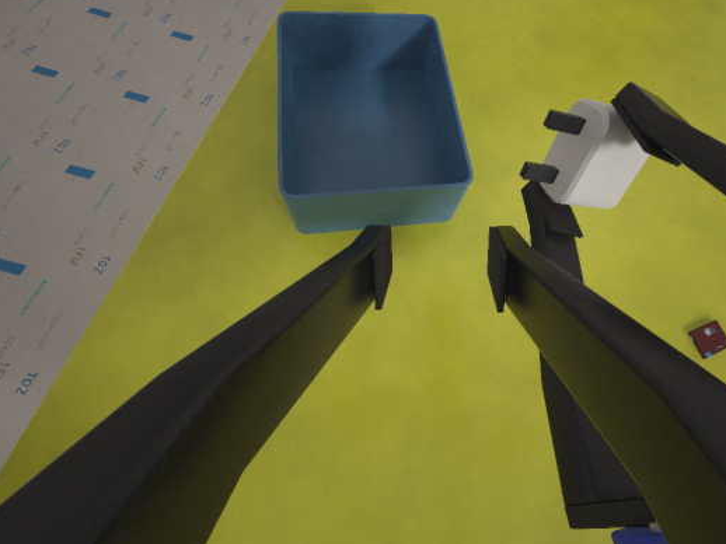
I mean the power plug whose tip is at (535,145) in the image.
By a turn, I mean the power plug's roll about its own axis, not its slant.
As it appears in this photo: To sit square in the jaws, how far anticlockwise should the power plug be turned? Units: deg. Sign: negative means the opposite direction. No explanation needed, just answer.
-17
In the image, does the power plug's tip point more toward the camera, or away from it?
toward
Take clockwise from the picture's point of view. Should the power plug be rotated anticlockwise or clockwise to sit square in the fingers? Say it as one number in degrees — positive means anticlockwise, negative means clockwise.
-17
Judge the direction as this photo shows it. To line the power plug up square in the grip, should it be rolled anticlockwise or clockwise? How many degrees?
clockwise, 17°
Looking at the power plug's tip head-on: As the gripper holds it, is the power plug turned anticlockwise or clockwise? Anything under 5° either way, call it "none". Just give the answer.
anticlockwise
